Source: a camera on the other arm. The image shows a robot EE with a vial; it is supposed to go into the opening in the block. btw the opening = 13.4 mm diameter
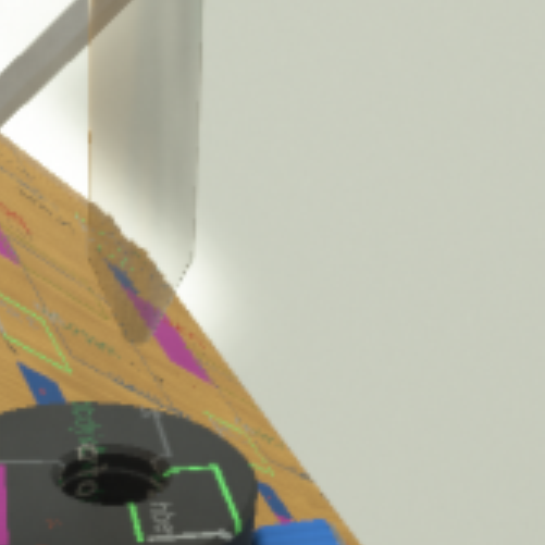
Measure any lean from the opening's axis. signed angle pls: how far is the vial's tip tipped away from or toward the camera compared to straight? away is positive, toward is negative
+3°

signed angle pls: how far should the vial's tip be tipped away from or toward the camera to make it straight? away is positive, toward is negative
-3°

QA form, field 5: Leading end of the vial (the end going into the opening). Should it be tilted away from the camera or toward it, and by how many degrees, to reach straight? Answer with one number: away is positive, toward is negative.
-3°

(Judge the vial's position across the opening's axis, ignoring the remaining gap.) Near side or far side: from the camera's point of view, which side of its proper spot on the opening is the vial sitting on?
Far side

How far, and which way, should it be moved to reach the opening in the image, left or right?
2 mm left

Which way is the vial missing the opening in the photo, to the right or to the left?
It's missing it to the right.

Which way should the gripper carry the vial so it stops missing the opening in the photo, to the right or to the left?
It should carry it to the left.
